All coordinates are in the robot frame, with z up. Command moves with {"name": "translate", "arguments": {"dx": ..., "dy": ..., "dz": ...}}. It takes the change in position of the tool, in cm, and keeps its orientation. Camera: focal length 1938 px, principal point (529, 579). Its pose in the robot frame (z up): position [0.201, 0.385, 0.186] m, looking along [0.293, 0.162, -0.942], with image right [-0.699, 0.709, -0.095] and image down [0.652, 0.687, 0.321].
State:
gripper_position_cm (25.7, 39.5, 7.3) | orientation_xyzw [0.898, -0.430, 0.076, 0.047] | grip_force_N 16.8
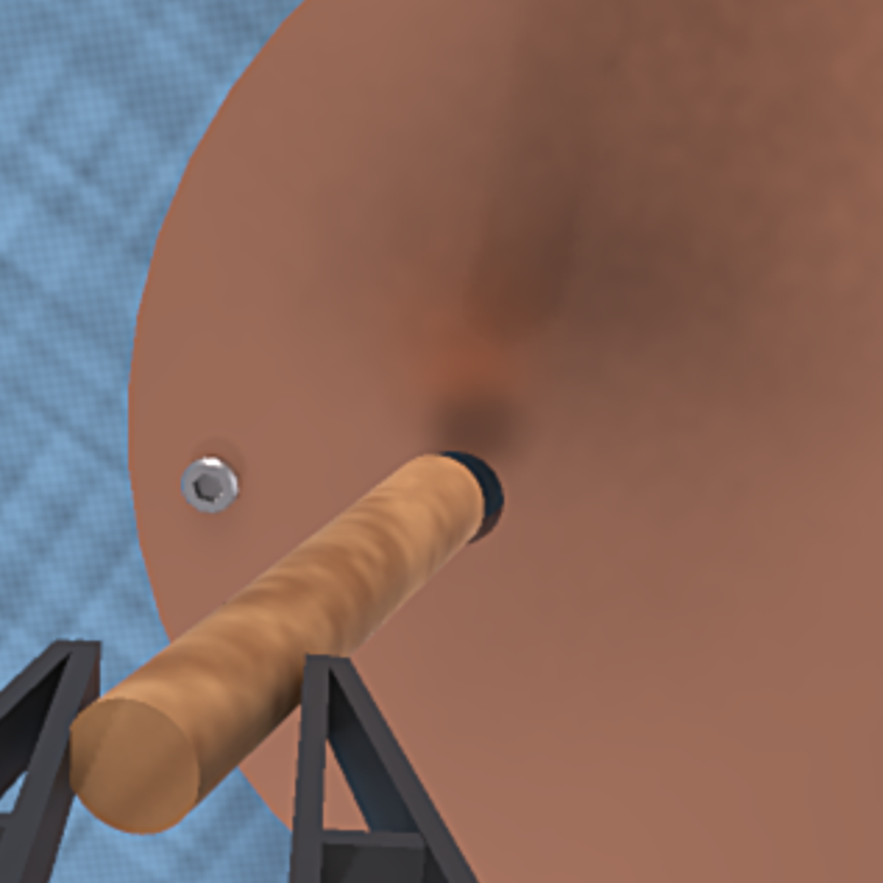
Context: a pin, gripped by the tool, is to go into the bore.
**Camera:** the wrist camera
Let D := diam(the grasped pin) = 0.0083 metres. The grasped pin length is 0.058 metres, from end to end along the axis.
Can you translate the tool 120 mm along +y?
{"name": "translate", "arguments": {"dx": 0.0, "dy": 12.0, "dz": 0.0}}
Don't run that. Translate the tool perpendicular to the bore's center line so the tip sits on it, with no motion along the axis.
{"name": "translate", "arguments": {"dx": 0.2, "dy": 0.2, "dz": 0.0}}
